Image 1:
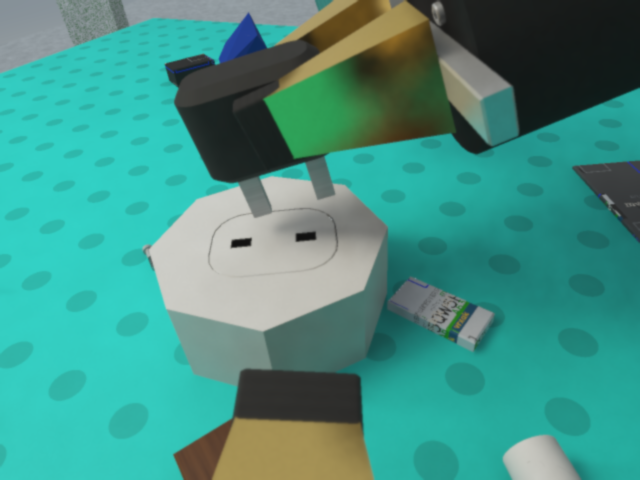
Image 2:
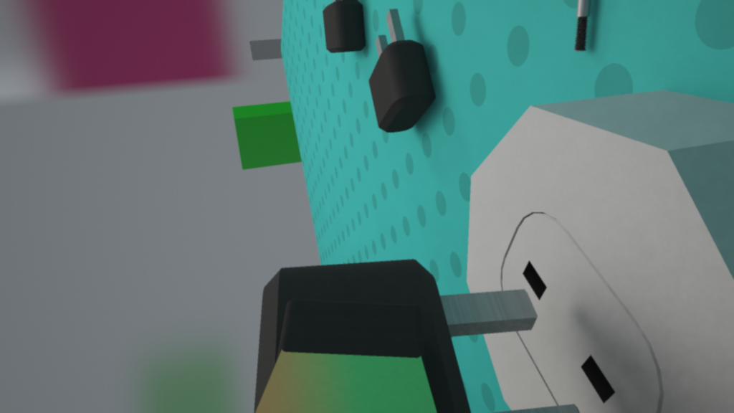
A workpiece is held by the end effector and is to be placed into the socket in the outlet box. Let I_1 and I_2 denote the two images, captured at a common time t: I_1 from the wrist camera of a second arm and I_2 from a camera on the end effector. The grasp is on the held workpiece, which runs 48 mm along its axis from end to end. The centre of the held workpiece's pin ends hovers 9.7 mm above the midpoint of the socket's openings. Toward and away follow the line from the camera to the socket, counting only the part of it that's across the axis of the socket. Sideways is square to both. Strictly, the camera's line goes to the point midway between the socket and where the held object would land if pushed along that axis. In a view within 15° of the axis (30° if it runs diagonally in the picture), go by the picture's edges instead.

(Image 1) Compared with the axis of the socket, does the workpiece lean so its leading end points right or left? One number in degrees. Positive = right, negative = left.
+10
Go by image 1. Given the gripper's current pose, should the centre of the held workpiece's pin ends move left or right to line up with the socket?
left
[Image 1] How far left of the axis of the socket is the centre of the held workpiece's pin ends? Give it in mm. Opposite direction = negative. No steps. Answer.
-9
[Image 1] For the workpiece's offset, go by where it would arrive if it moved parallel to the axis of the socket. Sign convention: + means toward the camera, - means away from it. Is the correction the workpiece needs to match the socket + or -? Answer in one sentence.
The correction is +.
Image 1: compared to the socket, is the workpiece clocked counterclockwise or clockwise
counterclockwise
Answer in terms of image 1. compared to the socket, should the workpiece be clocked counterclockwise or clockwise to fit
clockwise
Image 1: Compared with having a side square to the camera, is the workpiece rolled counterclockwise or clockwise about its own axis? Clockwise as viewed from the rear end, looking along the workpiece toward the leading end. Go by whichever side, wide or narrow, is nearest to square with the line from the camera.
clockwise
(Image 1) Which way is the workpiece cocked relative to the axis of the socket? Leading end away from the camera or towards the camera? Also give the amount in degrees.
away, 1°
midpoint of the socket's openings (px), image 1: (273, 239)
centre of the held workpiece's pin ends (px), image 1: (294, 204)
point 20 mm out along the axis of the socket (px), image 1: (264, 189)
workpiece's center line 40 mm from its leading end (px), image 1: (253, 93)
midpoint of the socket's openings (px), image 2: (563, 325)
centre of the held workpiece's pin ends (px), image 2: (553, 363)
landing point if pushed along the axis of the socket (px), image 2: (601, 349)
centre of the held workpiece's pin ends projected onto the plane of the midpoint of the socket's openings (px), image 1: (297, 227)
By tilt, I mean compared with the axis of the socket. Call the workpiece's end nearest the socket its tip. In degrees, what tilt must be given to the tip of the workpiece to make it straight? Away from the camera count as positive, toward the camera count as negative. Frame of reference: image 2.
+6°
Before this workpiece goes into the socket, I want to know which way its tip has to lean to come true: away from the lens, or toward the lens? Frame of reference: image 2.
Away from the lens
